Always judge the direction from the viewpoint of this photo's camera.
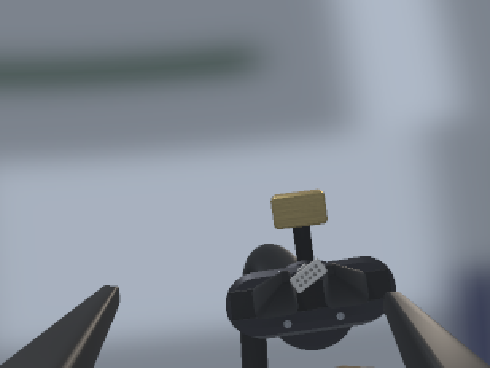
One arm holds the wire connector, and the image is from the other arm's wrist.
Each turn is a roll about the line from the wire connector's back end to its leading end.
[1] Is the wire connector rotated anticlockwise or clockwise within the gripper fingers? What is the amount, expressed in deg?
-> Anticlockwise, 29°
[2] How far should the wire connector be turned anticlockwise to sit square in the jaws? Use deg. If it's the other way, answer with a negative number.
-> -29
